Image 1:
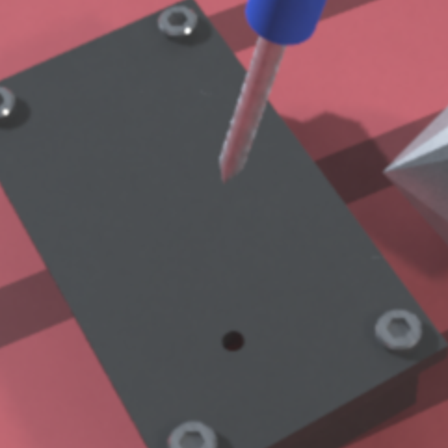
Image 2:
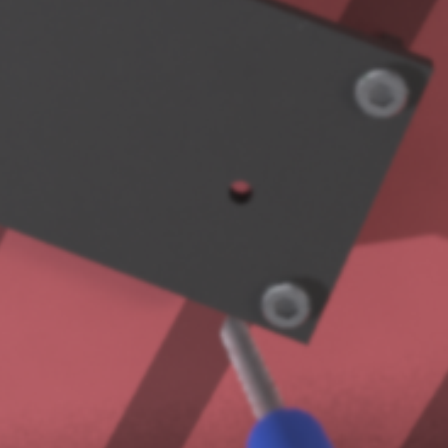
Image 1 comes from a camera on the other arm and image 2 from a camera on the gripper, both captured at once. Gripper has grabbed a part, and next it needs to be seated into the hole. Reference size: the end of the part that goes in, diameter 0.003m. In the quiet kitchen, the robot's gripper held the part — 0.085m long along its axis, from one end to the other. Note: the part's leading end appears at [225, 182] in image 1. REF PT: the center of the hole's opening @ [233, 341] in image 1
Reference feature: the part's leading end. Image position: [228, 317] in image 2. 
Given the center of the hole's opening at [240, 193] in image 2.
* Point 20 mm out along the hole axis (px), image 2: [231, 258]
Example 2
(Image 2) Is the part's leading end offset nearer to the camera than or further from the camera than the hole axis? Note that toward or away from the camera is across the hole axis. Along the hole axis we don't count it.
Nearer
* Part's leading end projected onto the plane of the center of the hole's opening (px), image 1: [248, 331]
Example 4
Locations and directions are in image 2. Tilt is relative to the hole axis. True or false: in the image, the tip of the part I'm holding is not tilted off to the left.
False
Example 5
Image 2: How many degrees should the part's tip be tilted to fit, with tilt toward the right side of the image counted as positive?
12°
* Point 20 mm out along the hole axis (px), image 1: [220, 274]
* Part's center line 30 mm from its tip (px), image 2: [282, 436]
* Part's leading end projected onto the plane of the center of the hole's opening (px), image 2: [246, 176]
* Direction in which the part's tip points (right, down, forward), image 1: [-0.26, 0.48, 0.84]
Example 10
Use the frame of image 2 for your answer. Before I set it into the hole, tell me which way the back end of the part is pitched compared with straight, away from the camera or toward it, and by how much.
Toward the camera by 10°
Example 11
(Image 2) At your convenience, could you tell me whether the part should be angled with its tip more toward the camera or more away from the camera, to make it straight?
Toward
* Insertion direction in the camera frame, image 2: [0.12, -0.25, 0.96]
